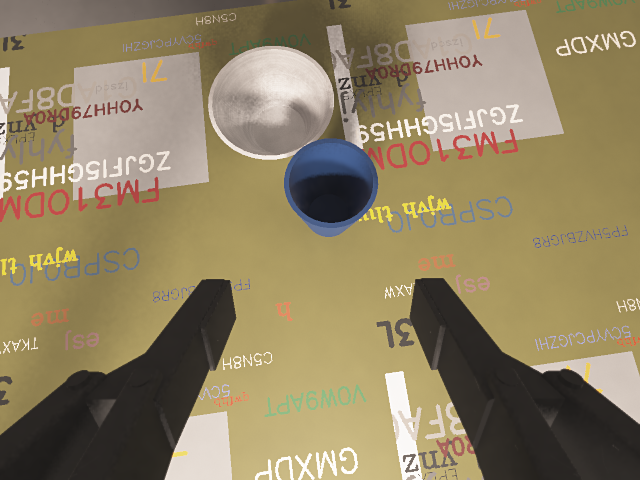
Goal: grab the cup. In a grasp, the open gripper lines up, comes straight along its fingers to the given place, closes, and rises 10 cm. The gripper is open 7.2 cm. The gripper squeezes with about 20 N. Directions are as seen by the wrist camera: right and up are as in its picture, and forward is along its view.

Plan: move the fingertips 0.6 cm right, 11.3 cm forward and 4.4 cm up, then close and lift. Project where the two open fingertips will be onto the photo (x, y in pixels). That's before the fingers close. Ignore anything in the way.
(283, 215) and (374, 214)

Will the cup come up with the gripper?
Yes
